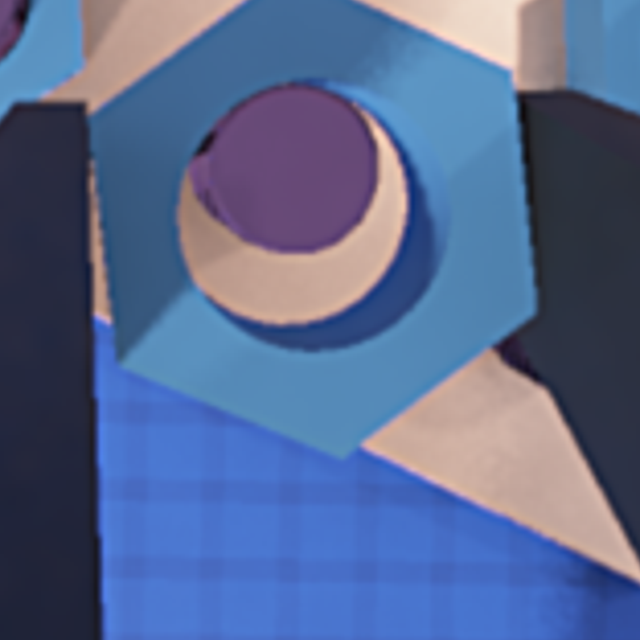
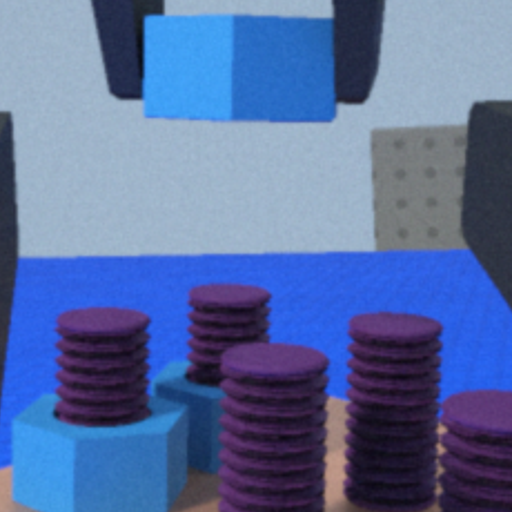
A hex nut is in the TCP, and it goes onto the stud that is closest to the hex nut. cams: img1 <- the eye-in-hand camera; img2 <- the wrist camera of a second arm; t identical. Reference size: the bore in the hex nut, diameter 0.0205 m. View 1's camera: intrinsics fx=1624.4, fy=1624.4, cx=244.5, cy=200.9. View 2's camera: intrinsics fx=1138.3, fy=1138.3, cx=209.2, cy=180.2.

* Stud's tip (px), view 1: [295, 169]
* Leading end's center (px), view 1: [286, 203]
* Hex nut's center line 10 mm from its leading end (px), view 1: [303, 210]
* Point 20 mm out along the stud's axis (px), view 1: [322, 176]
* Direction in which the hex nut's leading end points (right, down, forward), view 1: [-0.10, -0.05, 0.99]
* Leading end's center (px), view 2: [243, 117]
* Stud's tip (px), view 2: [275, 354]
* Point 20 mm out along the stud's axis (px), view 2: [278, 243]
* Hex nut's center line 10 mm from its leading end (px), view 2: [244, 60]
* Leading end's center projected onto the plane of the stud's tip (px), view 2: [238, 353]
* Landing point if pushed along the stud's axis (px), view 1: [238, 182]
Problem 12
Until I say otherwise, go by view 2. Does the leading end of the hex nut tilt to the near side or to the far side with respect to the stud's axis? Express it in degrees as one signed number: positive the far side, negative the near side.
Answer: 0.0
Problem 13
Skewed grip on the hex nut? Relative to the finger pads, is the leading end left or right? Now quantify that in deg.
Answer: 0.3° left
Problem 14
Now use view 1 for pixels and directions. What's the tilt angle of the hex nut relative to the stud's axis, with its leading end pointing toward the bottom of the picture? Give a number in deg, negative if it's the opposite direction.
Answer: 0.0
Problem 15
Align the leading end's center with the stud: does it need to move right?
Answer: Yes
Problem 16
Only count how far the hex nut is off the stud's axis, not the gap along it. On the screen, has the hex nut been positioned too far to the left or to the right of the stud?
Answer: It has been positioned too far to the left.
